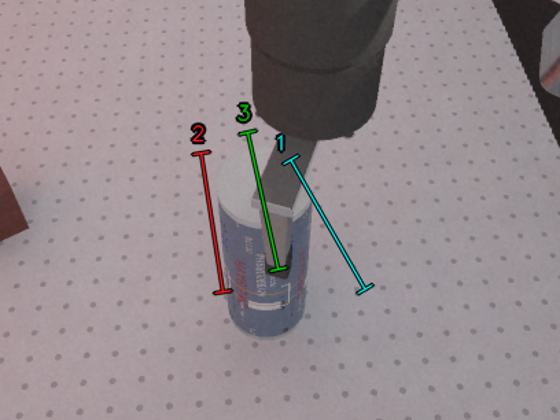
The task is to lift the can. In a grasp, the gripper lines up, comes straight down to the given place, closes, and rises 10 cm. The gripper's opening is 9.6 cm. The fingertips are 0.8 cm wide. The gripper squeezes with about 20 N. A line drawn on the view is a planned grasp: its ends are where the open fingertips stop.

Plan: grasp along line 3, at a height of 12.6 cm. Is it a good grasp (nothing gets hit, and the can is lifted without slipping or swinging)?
Yes.
